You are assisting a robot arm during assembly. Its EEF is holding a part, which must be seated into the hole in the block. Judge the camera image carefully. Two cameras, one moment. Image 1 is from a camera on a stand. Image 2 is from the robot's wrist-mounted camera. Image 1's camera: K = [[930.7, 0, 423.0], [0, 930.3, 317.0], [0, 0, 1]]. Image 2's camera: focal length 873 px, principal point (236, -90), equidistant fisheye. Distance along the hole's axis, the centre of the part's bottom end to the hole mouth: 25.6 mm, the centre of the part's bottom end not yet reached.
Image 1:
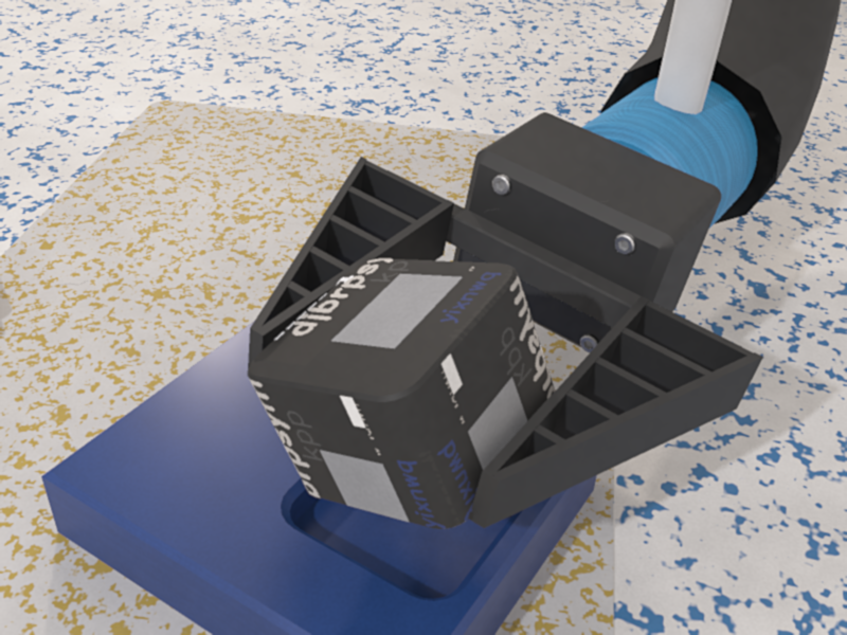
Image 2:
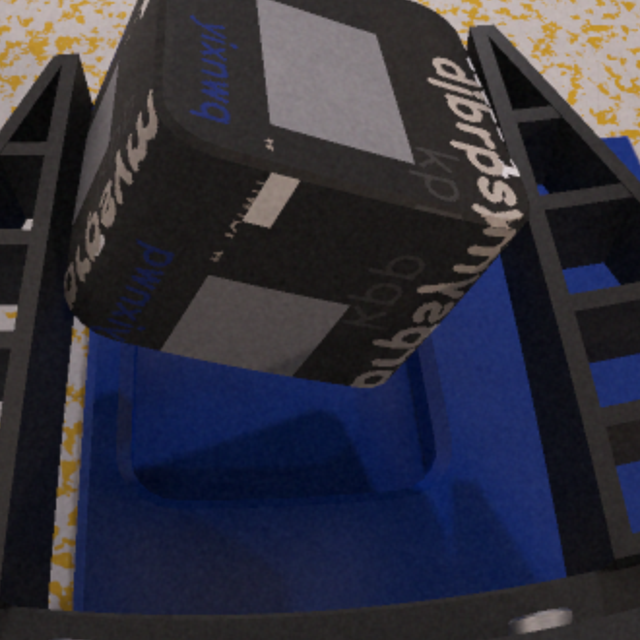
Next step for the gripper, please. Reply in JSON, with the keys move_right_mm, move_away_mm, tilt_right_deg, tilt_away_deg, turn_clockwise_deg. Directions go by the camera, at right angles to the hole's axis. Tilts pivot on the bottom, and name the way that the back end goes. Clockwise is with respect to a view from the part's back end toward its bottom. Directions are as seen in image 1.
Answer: {"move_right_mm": -3.9, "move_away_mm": 9.0, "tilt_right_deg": 21, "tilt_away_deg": -6, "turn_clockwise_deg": -1}
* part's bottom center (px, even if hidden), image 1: (431, 442)
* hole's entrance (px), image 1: (411, 492)
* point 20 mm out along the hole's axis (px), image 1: (414, 430)
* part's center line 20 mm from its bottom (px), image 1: (400, 367)
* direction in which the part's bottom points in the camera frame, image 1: [0.32, 0.82, 0.48]
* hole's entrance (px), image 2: (280, 360)
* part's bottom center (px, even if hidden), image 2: (232, 238)
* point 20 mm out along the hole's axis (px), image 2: (291, 293)
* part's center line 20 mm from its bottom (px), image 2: (295, 133)
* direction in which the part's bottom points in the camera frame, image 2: [-0.39, 0.83, 0.39]
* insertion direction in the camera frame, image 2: [-0.04, 0.84, 0.54]
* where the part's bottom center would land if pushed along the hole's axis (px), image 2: (226, 330)
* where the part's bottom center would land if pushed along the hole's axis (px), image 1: (426, 522)
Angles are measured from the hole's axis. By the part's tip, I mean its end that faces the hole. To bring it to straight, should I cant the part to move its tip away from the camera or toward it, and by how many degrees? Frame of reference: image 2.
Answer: Tip away from the camera, 10°
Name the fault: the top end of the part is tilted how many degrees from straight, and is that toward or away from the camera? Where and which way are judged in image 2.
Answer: 10 degrees away from the camera
